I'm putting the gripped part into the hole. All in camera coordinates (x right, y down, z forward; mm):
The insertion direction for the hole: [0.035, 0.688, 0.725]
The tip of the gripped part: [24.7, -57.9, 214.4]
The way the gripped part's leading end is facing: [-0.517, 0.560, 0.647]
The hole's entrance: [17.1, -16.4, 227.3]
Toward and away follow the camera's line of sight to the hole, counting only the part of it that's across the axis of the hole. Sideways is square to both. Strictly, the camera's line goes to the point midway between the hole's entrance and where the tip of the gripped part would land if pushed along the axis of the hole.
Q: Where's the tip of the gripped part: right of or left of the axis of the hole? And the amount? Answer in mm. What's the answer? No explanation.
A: Right, 6.9 mm
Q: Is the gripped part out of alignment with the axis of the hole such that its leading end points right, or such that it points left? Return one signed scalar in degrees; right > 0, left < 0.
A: -33
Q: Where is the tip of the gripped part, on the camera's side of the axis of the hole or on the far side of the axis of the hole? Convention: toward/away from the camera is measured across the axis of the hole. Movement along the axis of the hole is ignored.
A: Far side
